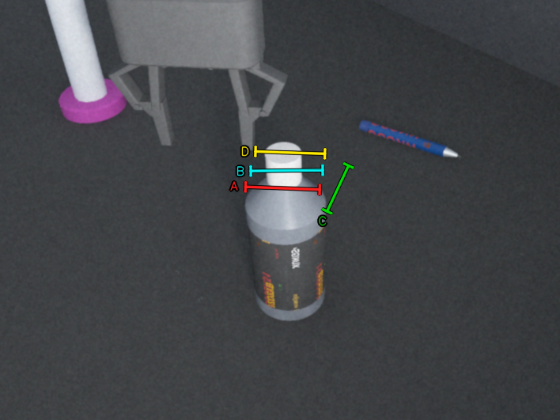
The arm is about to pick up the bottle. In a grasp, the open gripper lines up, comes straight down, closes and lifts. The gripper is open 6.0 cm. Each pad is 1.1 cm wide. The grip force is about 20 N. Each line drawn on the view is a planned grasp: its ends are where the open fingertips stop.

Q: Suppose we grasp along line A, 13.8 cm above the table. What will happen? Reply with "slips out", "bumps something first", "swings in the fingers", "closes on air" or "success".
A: success
